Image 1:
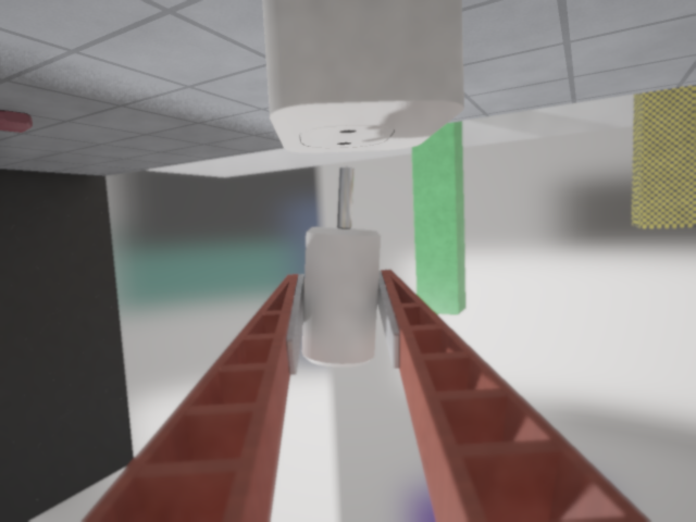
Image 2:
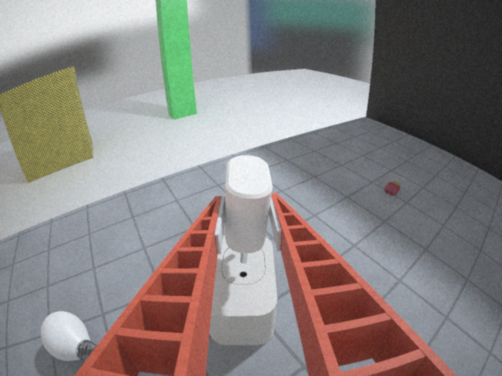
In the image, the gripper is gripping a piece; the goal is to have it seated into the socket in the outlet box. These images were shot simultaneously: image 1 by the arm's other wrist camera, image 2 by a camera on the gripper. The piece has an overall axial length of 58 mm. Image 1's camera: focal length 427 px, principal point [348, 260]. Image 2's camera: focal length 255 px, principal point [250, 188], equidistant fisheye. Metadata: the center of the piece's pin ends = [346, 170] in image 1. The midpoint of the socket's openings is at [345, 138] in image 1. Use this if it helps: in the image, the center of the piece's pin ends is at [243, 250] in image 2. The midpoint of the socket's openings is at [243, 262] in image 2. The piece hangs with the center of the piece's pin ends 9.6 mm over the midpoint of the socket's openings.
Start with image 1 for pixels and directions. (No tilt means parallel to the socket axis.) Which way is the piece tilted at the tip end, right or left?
Right

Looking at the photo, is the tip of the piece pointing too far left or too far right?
It's pointing too far right.

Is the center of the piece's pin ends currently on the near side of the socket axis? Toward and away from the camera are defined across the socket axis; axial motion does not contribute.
no

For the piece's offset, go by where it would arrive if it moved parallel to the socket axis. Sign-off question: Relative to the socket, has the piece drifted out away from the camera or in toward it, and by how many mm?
Out away from the camera, 2.8 mm

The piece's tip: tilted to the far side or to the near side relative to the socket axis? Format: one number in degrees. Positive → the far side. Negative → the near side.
0

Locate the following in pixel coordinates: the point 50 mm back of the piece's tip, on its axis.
[339, 325]

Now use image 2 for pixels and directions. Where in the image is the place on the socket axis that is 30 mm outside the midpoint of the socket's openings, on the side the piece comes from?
[240, 230]

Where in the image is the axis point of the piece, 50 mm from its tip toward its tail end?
[247, 185]

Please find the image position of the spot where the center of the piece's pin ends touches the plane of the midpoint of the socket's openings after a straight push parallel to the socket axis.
[243, 259]

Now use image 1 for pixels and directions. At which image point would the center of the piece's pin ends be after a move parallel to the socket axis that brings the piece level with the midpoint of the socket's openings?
[344, 139]
